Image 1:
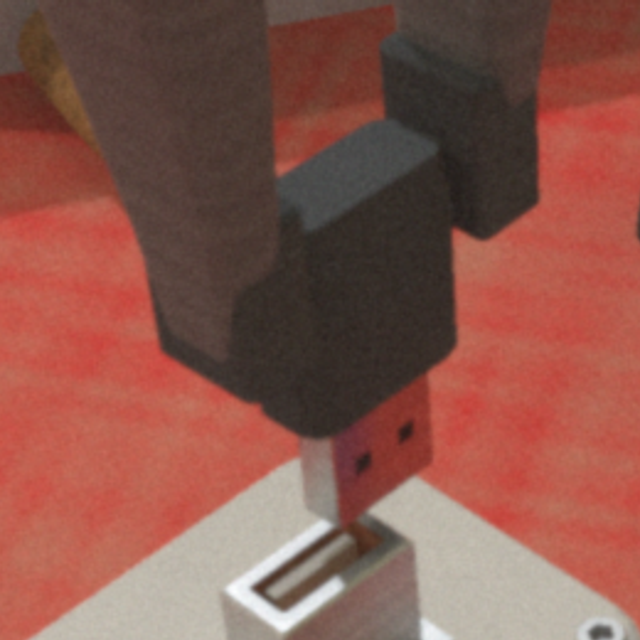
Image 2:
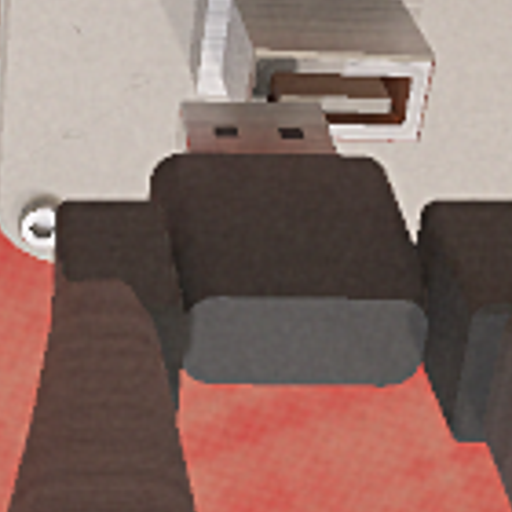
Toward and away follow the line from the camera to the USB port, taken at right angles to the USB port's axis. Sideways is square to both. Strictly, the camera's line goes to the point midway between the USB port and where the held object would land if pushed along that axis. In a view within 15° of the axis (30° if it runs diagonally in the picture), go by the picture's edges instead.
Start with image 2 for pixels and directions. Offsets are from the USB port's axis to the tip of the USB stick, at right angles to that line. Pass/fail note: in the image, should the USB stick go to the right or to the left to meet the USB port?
To the right
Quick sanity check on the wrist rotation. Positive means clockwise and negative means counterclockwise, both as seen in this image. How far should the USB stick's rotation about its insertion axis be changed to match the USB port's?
2°
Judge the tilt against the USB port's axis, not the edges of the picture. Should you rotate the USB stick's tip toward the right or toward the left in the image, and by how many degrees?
Toward the left, 2°
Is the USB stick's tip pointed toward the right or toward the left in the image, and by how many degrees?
Toward the right, 2°
